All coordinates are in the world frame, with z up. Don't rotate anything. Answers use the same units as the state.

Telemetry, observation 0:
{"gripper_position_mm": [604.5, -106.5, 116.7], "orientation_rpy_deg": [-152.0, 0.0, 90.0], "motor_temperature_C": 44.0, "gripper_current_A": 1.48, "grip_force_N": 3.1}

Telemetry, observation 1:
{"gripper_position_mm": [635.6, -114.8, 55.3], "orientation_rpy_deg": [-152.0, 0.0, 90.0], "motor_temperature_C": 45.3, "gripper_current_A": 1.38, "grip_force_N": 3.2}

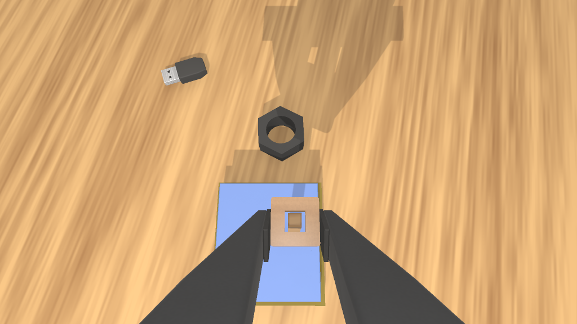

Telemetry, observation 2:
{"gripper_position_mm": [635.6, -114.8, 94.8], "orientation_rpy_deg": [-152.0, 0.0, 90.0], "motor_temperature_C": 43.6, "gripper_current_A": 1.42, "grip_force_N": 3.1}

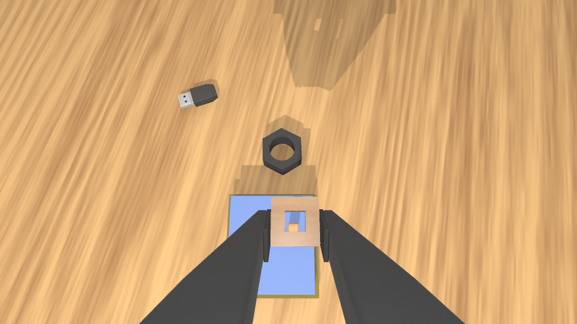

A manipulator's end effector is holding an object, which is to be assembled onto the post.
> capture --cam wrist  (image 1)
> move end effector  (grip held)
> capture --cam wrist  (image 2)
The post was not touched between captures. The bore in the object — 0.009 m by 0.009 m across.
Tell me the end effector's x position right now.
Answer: 635.6

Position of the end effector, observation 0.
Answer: [604.5, -106.5, 116.7]

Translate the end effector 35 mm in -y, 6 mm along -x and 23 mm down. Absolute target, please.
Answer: [629.6, -149.8, 71.8]
